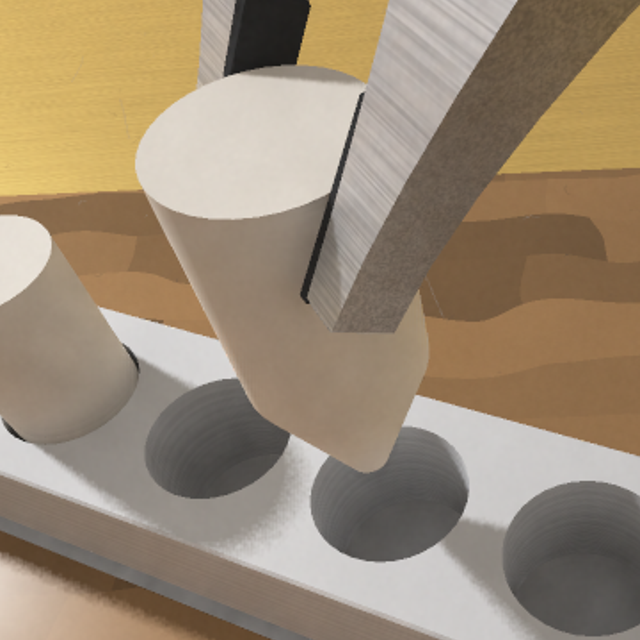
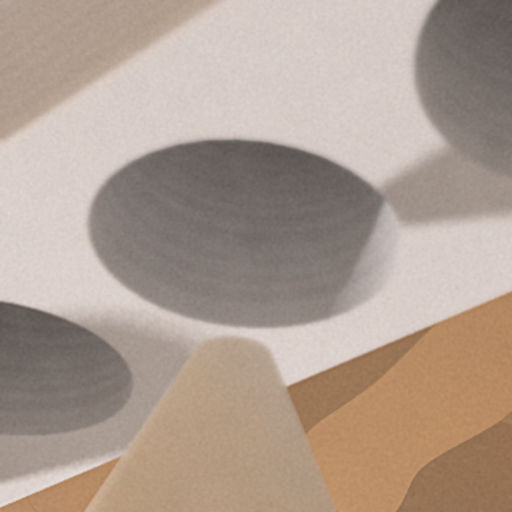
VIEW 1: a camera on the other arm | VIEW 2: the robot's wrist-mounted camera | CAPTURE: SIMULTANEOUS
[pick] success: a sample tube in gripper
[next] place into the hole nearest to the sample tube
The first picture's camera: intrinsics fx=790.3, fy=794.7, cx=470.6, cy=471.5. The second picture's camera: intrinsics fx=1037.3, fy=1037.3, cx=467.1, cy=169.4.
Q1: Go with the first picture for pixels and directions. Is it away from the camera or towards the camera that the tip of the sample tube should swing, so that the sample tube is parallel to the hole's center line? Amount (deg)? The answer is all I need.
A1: 1° towards

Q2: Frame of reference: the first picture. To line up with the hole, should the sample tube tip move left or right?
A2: Right

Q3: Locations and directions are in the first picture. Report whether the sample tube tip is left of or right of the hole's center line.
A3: Left

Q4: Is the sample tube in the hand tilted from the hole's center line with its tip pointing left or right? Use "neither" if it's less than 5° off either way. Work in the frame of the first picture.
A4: neither

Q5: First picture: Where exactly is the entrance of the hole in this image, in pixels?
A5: (389, 490)

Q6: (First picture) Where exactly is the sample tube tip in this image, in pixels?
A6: (368, 455)

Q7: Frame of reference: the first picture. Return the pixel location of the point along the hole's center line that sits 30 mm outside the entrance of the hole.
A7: (348, 366)

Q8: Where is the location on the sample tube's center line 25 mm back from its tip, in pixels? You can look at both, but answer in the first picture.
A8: (330, 342)

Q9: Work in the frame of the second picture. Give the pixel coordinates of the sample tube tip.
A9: (233, 356)

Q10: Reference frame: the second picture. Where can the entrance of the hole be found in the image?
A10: (248, 244)

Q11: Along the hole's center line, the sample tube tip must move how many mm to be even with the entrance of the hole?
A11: 10 mm

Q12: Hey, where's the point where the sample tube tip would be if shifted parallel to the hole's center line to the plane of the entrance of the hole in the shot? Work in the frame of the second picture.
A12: (246, 253)

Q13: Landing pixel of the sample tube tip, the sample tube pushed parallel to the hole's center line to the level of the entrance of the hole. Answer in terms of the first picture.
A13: (381, 492)
